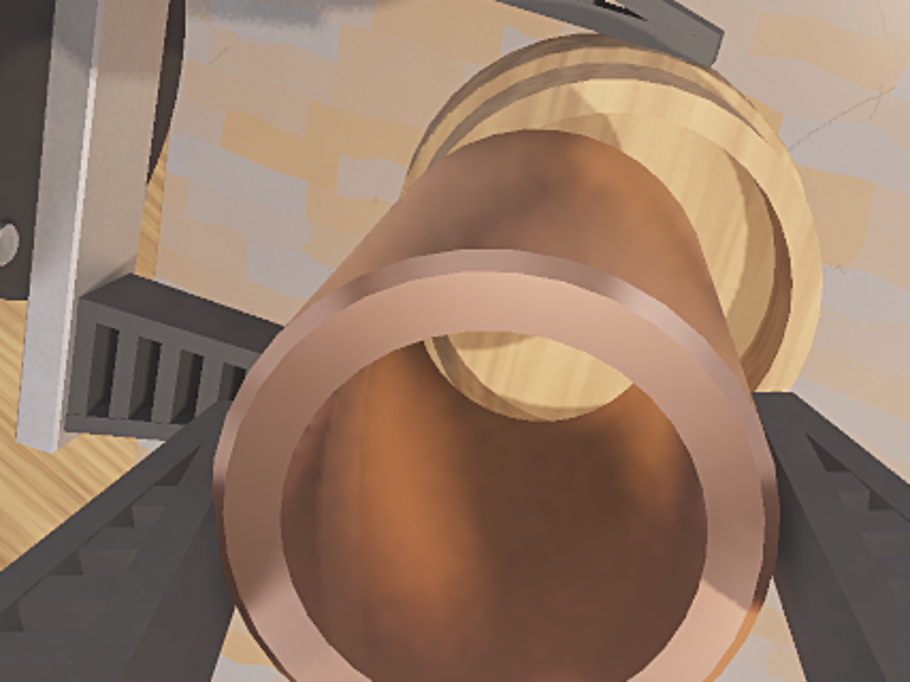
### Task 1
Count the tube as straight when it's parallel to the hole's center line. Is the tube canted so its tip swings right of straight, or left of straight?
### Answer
Right
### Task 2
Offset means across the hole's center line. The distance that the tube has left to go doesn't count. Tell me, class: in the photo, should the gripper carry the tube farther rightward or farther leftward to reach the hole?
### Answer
It should carry it farther rightward.
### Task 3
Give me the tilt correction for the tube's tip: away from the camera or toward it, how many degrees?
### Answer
Toward the camera, 5°
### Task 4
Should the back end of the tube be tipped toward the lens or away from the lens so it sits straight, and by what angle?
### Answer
Away from the lens, 5°
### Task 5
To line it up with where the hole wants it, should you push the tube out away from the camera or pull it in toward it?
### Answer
Push out
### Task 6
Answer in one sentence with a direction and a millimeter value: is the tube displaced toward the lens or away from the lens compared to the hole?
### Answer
It is displaced 3 mm toward the lens.
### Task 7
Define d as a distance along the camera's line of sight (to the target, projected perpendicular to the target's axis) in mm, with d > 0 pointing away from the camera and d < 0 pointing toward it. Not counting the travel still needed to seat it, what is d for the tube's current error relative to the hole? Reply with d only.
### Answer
-3
